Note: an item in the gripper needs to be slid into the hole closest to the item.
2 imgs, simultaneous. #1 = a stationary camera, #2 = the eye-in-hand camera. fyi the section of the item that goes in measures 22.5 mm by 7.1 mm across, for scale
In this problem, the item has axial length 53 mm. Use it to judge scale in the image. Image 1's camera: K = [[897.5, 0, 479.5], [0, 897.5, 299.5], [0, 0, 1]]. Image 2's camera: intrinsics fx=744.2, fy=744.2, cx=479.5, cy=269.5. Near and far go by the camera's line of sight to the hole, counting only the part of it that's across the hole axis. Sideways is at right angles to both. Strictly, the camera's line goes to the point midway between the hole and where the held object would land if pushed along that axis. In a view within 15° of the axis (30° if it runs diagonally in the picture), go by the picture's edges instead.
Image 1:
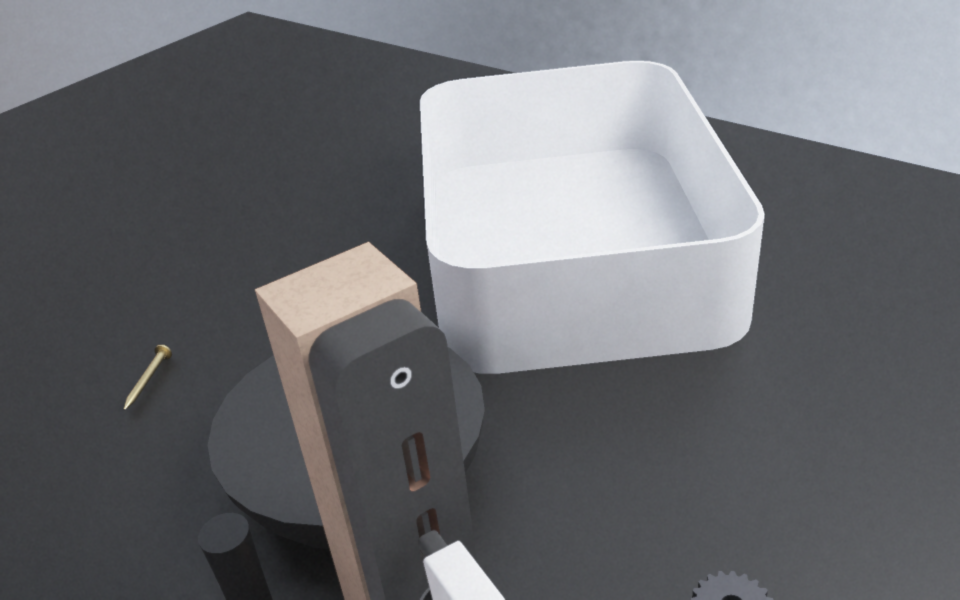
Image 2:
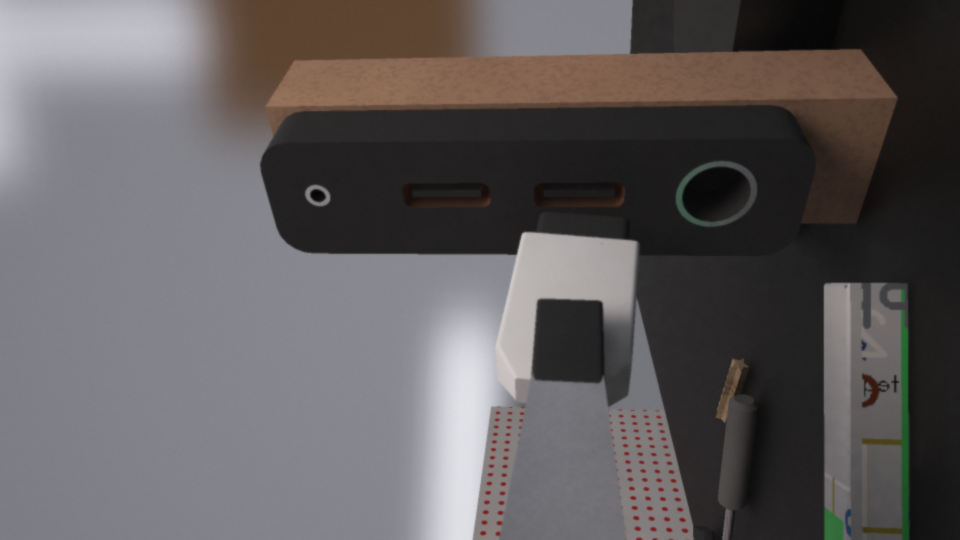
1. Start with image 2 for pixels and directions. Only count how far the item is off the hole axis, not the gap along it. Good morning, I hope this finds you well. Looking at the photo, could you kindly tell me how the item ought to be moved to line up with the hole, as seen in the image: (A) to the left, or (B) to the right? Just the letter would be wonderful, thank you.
A
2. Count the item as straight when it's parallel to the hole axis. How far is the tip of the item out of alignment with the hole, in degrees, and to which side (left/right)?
7 degrees, right
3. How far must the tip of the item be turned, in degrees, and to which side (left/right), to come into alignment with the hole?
7 degrees, left
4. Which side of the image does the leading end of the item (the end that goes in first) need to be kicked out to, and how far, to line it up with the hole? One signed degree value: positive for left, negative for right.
7°
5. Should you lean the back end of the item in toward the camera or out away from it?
toward
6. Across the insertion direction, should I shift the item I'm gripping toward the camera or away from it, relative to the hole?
I should shift it toward the camera.
